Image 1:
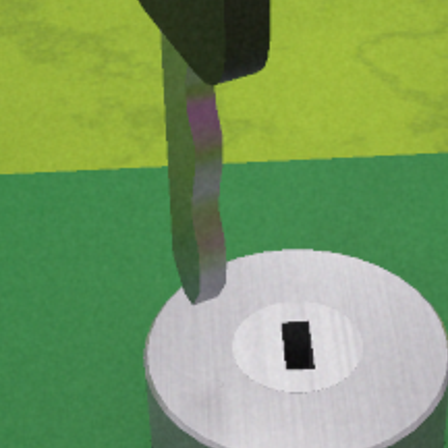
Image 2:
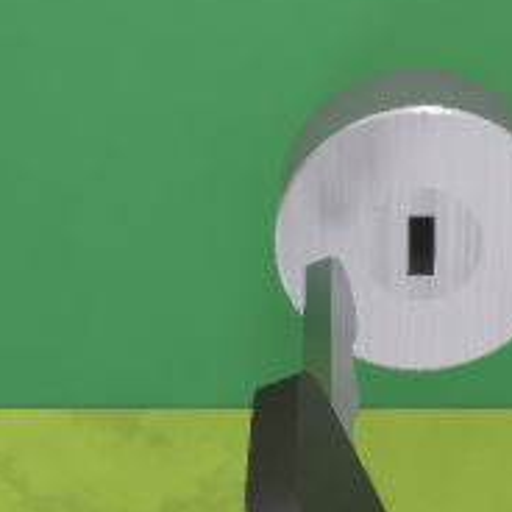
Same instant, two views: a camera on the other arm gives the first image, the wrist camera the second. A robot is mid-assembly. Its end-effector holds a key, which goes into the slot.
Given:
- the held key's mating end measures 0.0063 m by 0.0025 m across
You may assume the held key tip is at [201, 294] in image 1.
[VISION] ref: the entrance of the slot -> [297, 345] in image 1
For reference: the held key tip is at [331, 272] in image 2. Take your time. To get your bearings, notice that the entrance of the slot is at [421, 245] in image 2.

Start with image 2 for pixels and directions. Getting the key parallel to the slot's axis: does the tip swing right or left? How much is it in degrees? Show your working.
Tip at [331, 272]
30 mm back along its center line: [332, 470]
If it were straight, that would be at [327, 452]
The difference has a component of 4.0 px right
At about 13.34 px/mm, that's 4.0 / 13.34 = 0.3 mm
Its tail end leans asin(0.3 / 30) = 1° that way, so its tip points left
Answer: 1 degree right
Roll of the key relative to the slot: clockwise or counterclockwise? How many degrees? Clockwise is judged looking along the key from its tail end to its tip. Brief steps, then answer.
Across its tip, its midline runs from [319, 276] to [343, 267]
Matched to the slot, that would run from [318, 272] to [345, 272]
So it's rolled about 23° counterclockwise
Answer: 23 degrees counterclockwise
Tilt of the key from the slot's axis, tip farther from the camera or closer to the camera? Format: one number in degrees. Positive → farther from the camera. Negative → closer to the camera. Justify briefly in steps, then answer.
If it were straight, the key would be seen about 27° from end-on
It's seen about 30° from end-on
Its tail end leans 30 - 27 = 3° farther from the camera, so its tip points closer to the camera
Answer: -3
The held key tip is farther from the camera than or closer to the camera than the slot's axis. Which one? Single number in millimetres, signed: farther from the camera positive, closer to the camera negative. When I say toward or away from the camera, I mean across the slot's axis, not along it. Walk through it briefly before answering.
Image 2: tip at [331, 272], slot at [421, 245]
Image 1: tip at [201, 294], slot at [297, 345]
Let g be the gap along the axis, d the offset away from image 2's camera, and s the offset to the right in image 2
s ≈ -8.8 mm
In image 2 it looks 1.6 mm out along the axis: 0.43 g + 0.9 d + 0.07 s = 1.6
In image 1 it looks 4.6 mm out along the axis: 0.72 g - 0.69 d + 0.09 s = 4.6
Solving: g = 6.8 mm, d = -0.8 mm
Answer: -0.8
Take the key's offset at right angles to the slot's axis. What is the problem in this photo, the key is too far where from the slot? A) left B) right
A
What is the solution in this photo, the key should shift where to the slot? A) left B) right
B
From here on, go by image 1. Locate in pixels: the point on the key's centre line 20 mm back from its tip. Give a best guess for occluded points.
[194, 119]
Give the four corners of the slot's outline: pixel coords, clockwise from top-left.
[280, 322], [308, 321], [315, 369], [285, 371]
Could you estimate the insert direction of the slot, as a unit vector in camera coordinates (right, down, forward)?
[0.01, 0.80, 0.60]
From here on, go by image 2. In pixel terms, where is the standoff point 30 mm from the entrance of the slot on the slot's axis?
[439, 408]
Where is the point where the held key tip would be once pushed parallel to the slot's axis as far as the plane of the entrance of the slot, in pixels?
[332, 241]
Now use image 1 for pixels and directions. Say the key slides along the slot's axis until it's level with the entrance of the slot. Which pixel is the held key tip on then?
[203, 347]
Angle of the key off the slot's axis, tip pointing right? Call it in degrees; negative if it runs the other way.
-1
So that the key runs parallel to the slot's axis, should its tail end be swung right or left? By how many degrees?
1 degree left
